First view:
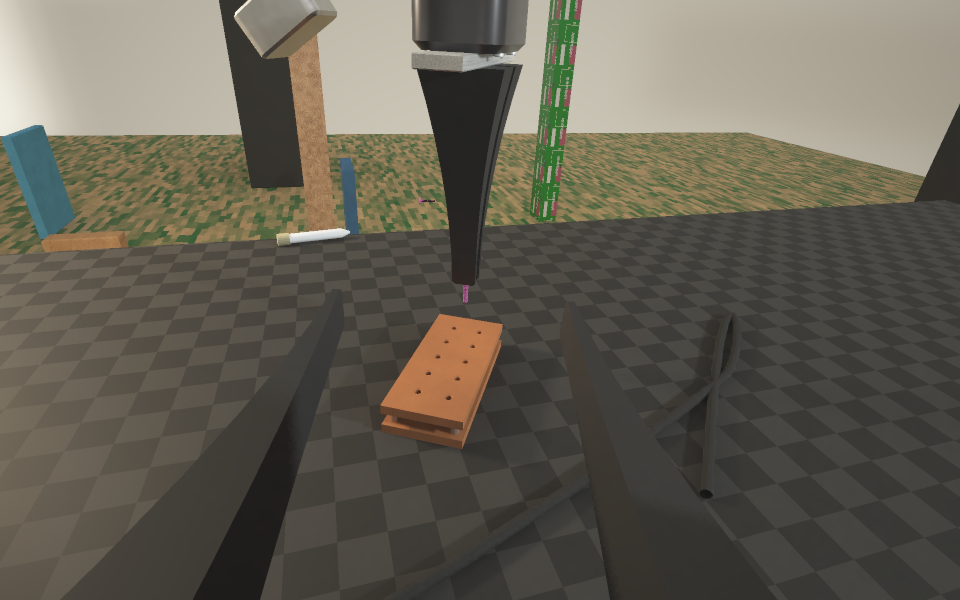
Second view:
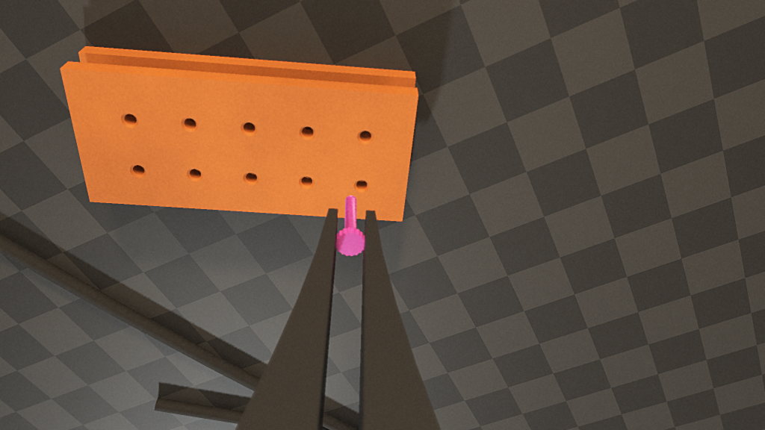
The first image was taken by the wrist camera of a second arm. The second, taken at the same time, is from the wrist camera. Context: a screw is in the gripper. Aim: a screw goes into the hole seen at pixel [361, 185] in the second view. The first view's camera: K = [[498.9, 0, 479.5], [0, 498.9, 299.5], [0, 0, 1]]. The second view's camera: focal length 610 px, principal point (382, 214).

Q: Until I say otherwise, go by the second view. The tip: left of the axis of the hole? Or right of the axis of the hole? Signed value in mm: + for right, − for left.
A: -2.9
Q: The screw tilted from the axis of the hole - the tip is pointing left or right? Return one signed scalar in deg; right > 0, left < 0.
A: -1
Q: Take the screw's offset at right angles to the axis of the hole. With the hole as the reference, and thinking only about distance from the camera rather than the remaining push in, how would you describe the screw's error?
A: Closer to the camera than the target
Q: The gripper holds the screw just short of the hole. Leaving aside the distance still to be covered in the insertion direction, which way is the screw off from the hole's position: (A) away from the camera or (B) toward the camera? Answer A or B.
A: B
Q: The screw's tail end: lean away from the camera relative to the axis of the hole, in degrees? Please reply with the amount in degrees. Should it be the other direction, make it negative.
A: 0
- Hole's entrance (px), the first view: (479, 331)
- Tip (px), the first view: (465, 301)
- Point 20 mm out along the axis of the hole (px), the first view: (480, 304)
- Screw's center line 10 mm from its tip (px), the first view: (465, 286)
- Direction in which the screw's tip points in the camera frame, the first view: [-0.05, 0.89, 0.45]
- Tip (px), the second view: (351, 199)
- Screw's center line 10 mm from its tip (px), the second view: (350, 221)
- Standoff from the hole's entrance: 21.9 mm
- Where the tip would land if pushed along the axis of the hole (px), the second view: (353, 159)
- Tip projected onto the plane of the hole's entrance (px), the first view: (464, 331)
